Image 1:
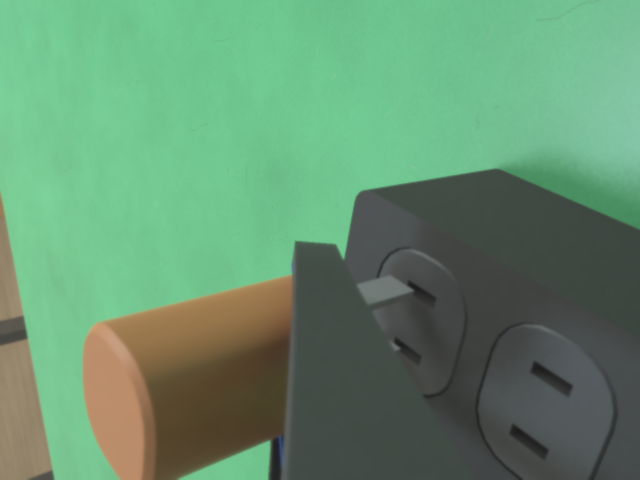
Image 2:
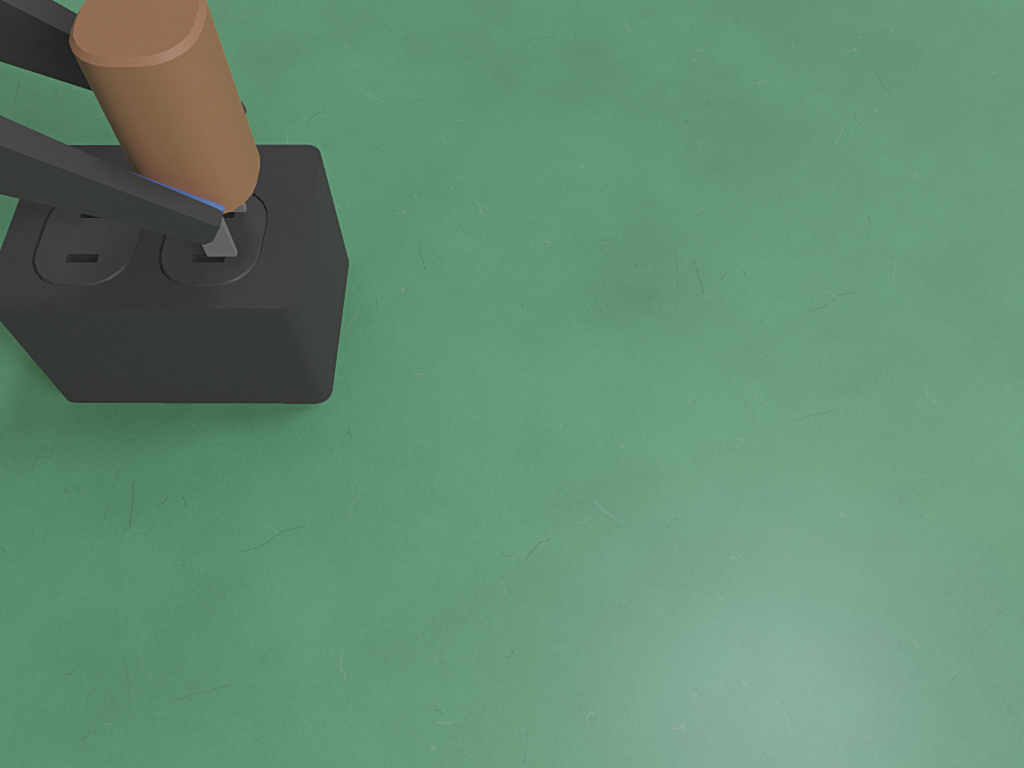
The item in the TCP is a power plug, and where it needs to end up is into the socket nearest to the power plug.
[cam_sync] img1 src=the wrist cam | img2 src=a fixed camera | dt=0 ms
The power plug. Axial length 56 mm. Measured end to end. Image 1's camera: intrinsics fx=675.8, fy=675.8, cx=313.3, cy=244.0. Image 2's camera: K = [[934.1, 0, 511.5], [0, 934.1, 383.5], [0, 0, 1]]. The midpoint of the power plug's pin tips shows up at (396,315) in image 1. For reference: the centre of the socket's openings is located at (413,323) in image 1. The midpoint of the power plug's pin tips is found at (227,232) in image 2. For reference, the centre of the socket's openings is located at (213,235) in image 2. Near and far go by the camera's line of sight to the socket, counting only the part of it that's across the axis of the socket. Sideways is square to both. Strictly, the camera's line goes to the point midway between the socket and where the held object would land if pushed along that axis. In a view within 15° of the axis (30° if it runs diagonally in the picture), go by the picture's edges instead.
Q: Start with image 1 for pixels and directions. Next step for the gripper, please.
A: Shift the power plug 2.5 mm down in the image and 2.5 mm toward the camera. Then slide it straight in.
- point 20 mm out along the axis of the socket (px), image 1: (332,351)
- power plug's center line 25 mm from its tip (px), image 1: (290,349)
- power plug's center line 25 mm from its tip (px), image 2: (193,150)
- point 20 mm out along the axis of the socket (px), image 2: (185,172)
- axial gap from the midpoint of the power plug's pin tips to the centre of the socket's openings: 1.3 mm
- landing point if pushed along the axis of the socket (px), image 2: (229,236)
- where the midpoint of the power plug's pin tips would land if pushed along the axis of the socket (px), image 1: (400,313)

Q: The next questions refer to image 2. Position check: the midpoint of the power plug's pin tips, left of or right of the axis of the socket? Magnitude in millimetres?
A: right, 3.1 mm
